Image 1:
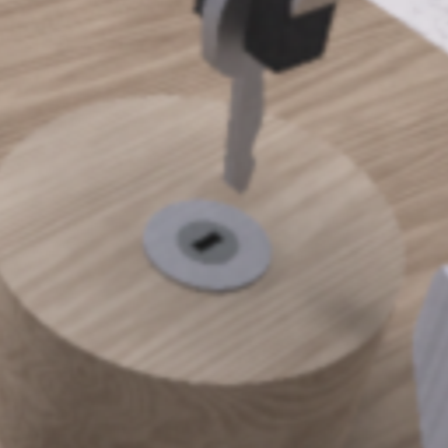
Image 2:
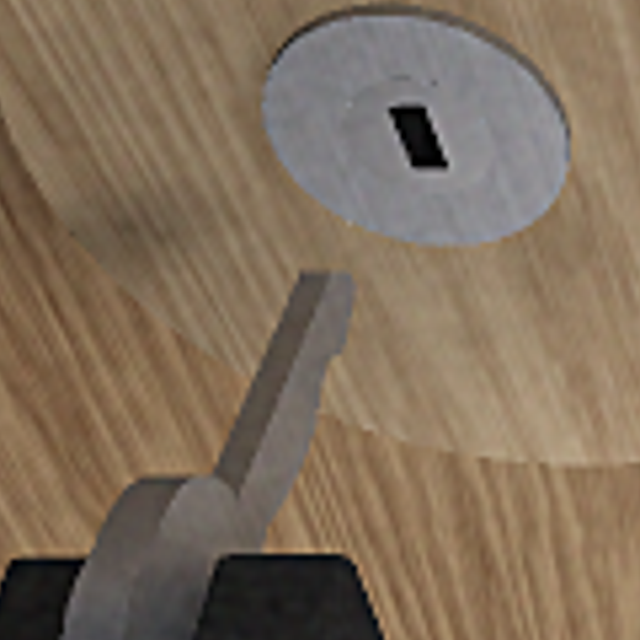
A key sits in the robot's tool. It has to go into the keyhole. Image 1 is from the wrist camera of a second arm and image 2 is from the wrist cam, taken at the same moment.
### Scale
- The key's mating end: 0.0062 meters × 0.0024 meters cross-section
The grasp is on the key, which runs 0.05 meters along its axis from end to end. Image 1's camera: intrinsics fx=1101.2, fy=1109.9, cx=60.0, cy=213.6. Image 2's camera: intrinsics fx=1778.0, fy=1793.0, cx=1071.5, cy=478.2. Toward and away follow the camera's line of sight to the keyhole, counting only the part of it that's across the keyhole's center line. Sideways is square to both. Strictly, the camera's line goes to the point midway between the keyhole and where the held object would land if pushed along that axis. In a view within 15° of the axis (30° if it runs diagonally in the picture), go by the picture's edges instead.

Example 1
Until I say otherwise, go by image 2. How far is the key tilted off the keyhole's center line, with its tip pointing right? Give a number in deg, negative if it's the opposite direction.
4

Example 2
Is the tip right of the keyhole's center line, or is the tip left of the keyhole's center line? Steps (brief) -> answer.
Tip at (337, 280), keyhole at (418, 137)
Gap along the axis ≈ 16.0 mm
Pushed straight in, it lands at (374, 148)
Its miss has a component of 39.8 px left
Scale that way ≈ 12.78 px/mm
Offset = 39.8 / 12.78 = 3.1 mm
So: Left

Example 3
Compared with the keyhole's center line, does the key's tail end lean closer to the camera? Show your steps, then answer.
If it were straight, the key would be seen about 46° from end-on
It's seen about 40° from end-on
Its tail end leans 46 - 40 = 6° closer to the camera, so its tip points farther from the camera
So: Yes

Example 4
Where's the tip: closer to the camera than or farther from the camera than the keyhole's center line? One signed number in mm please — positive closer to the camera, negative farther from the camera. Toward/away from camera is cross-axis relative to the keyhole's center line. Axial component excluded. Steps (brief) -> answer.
Image 2: tip at (337, 280), keyhole at (418, 137)
Image 1: tip at (238, 188), keyhole at (207, 242)
Let g be the gap along the axis, d the offset away from image 2's camera, and s the offset to the right in image 2
s ≈ -3.1 mm
In image 2 it looks 12.5 mm out along the axis: 0.67 g + 0.75 d + 0.01 s = 12.5
In image 1 it looks 3.6 mm across the axis (right is positive): 0.92 d - 0.4 s = 3.6
Solving: g = 15.8 mm, d = 2.6 mm
So: -2.6
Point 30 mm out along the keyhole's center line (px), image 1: (232, 116)
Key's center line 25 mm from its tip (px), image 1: (250, 80)
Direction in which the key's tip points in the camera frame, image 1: [0.04, 0.69, 0.73]
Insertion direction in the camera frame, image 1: [-0.06, 0.74, 0.67]
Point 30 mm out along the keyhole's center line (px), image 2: (350, 402)
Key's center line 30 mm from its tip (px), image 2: (226, 551)
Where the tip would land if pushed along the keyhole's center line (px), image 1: (224, 252)

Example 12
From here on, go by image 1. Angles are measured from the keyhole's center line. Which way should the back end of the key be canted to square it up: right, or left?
It should be canted right.

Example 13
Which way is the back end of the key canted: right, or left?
It's canted left.
